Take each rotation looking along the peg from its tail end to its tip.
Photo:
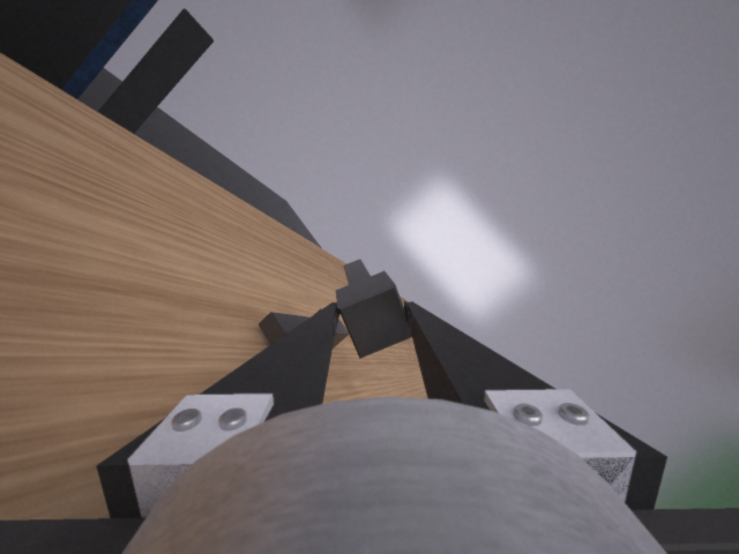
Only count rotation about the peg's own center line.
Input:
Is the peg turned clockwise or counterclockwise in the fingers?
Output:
Counterclockwise
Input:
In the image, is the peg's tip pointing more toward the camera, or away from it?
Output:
Away
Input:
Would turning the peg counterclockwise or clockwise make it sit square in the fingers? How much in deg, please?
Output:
Clockwise, 20°
